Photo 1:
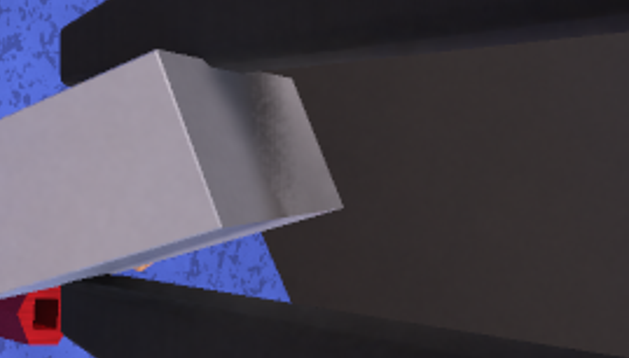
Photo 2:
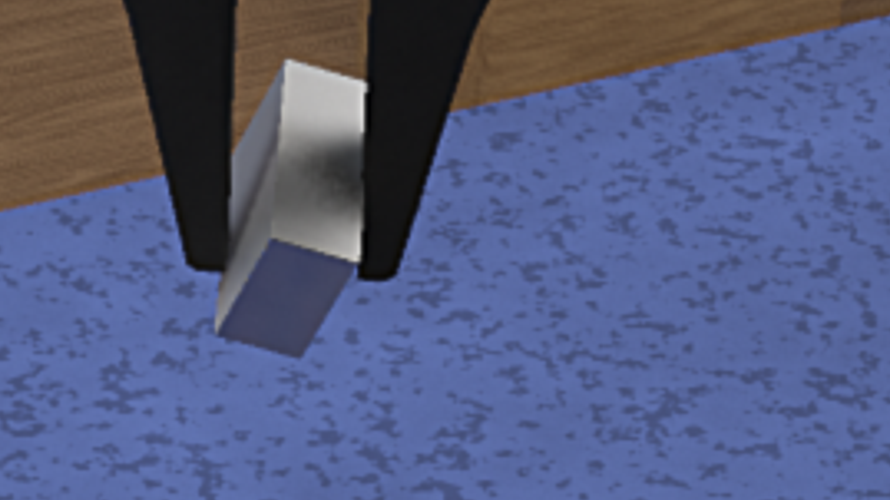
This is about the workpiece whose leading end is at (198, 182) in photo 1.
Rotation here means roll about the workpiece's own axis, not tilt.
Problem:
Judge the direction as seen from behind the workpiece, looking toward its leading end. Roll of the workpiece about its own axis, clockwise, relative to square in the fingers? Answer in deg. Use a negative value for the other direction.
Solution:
-20
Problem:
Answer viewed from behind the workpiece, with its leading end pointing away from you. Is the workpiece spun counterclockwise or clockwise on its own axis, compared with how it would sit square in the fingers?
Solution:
Counterclockwise
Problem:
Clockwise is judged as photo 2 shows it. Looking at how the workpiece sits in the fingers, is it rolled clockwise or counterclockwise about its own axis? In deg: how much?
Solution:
20° clockwise
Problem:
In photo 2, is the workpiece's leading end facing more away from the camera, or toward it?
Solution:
Toward
